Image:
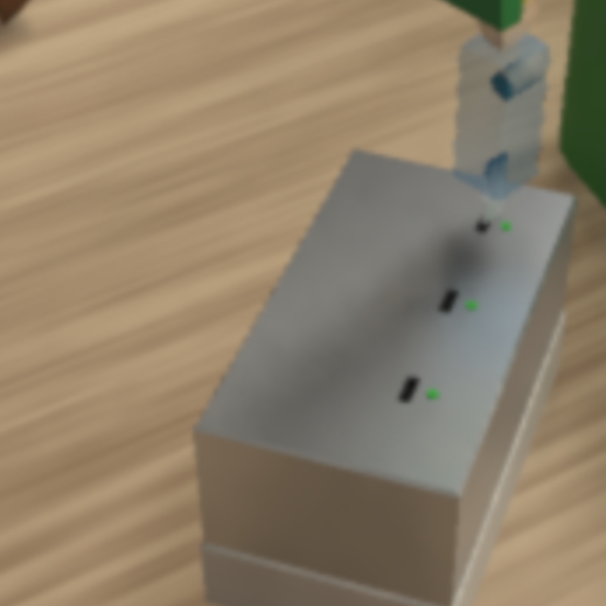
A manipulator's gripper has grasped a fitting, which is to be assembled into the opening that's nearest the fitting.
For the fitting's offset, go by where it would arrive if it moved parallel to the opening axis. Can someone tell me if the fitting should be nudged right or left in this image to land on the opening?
It should be nudged left.
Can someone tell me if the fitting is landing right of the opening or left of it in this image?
It's landing right of it.
